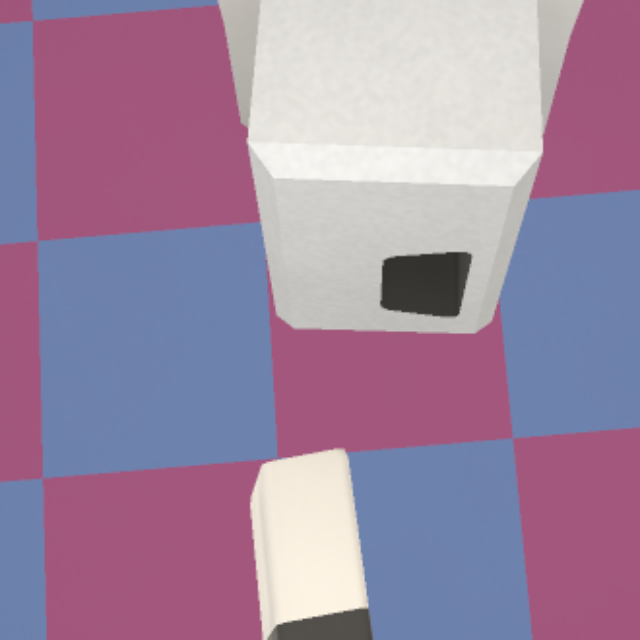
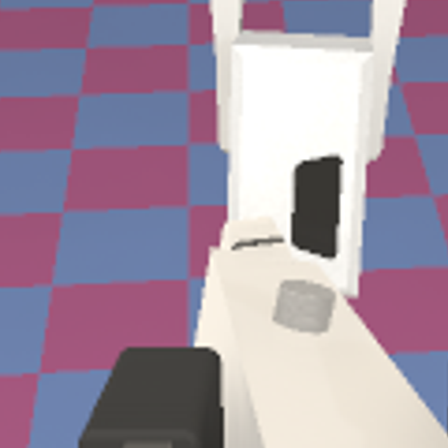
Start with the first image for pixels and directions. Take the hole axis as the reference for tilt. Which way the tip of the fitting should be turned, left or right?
It should be turned to the right.

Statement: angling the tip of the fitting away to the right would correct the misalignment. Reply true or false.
true

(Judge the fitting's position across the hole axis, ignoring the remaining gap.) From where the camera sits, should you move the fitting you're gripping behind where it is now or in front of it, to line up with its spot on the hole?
In front

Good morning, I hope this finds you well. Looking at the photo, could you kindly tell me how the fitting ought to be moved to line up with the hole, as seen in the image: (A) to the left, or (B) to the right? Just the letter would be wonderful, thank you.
B
